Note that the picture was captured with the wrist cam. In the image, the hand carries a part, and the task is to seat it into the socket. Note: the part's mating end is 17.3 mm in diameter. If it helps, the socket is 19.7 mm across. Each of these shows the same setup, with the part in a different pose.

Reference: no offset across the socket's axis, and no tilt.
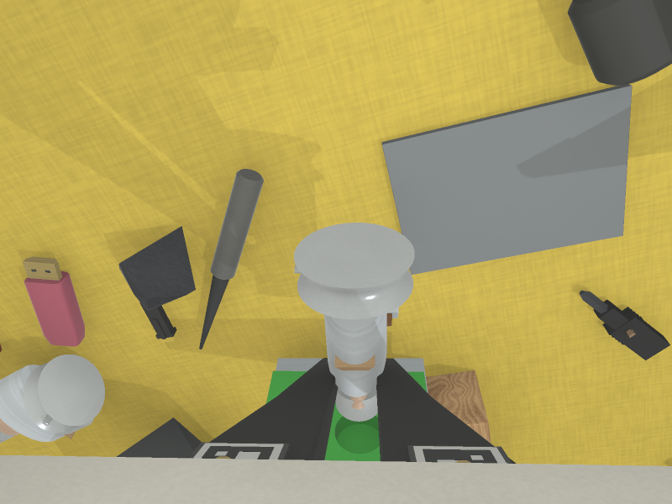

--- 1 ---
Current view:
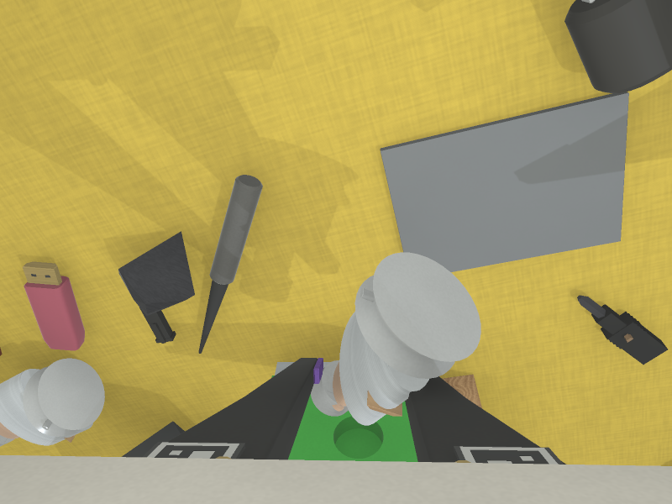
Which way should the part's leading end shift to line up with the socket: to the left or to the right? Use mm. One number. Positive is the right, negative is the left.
9.8

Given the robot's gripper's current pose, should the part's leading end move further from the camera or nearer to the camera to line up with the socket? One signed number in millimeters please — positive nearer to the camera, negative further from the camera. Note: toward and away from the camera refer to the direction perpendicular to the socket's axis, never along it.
4.7

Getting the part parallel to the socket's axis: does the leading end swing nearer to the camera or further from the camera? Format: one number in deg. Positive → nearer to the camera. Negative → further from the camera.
18
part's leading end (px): [330, 394]
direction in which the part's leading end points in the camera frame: [-0.42, 0.59, 0.69]

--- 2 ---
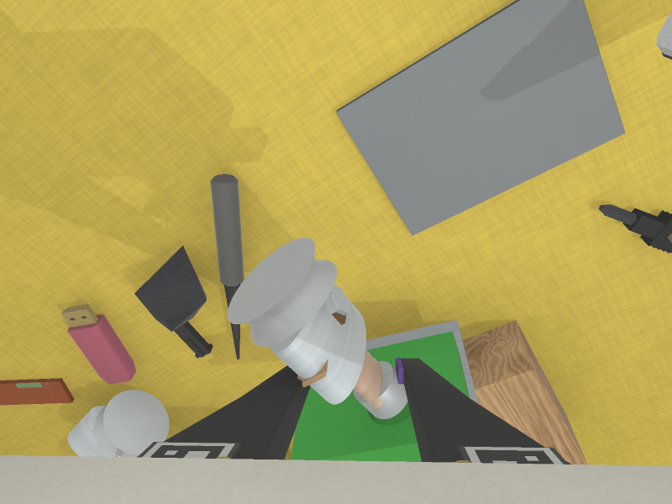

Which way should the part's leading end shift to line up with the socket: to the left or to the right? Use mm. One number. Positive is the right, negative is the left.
-0.4

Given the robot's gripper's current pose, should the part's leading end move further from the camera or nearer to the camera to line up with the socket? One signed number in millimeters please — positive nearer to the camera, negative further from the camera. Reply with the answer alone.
-3.3

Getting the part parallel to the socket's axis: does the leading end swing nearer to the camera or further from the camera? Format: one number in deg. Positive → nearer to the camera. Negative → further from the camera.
-5
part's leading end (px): [390, 398]
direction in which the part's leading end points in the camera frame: [0.61, 0.68, 0.40]

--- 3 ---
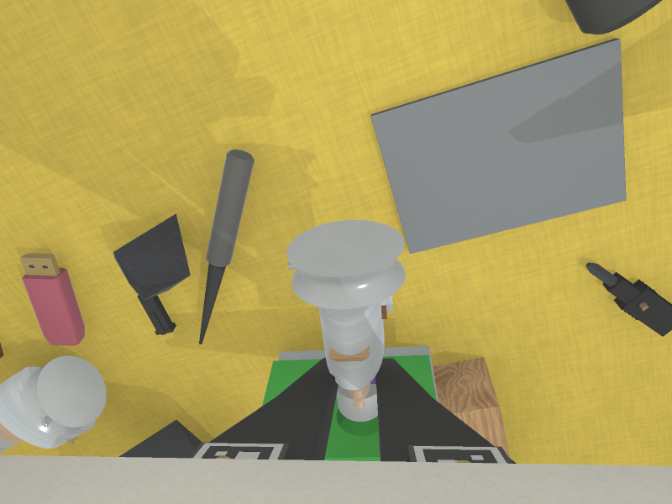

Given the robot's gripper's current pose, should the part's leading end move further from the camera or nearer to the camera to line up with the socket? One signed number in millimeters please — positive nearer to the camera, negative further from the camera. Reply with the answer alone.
0.4

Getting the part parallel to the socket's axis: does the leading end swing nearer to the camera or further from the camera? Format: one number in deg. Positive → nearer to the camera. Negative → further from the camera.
0
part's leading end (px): [361, 404]
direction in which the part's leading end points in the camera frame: [0.10, 0.87, 0.48]

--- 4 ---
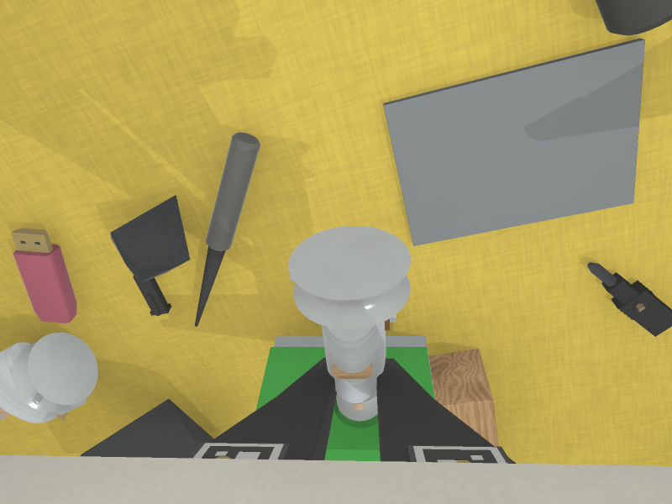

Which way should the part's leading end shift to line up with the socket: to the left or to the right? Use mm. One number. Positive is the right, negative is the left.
0.0

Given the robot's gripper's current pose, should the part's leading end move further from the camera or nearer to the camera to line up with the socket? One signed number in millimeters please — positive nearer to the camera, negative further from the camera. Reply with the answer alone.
0.0

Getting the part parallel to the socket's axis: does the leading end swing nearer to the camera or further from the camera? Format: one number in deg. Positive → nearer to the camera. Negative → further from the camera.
3
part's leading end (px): [360, 401]
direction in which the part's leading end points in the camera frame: [0.08, 0.81, 0.58]

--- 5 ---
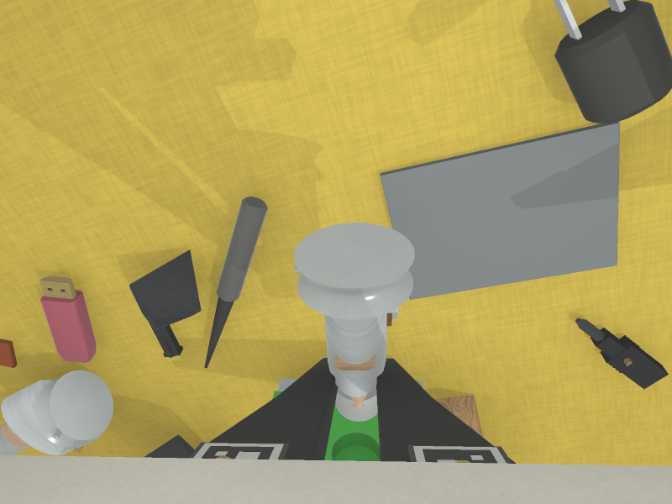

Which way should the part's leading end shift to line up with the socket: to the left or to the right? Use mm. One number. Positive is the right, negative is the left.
-1.9

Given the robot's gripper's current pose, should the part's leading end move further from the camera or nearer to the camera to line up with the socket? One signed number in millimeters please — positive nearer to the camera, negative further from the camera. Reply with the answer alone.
0.8

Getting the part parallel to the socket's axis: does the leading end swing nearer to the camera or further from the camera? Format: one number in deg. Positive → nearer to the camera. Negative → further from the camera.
2
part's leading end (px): [358, 403]
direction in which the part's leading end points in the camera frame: [0.05, 0.84, 0.54]

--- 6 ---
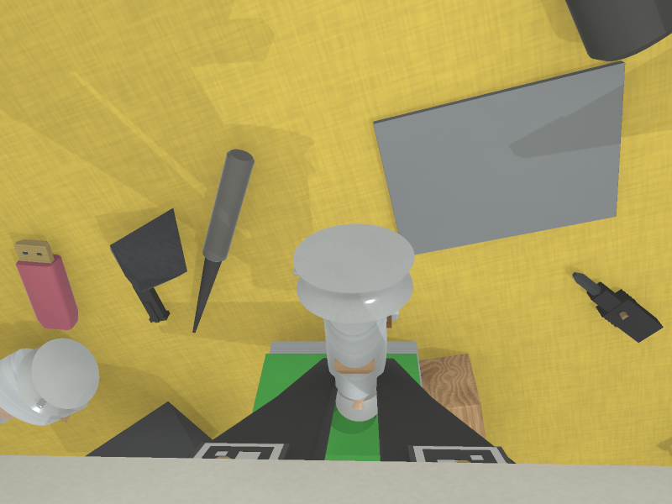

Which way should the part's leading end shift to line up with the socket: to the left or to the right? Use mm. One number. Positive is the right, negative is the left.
-3.0

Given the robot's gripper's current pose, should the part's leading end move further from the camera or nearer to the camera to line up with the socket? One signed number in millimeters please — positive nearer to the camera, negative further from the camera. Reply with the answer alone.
-3.9

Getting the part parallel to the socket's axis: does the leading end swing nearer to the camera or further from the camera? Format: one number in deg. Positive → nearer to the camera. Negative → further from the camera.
0
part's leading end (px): [359, 402]
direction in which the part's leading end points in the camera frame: [0.05, 0.83, 0.56]

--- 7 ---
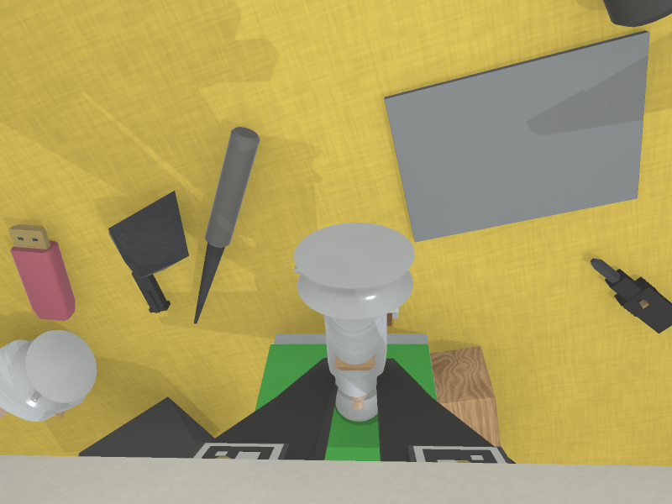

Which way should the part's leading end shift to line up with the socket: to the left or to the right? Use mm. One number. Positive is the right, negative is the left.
0.8

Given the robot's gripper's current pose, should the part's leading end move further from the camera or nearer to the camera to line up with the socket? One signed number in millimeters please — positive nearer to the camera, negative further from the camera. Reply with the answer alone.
0.0

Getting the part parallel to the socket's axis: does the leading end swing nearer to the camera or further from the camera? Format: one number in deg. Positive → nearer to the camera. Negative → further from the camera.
0
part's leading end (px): [358, 403]
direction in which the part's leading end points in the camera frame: [0.05, 0.84, 0.54]
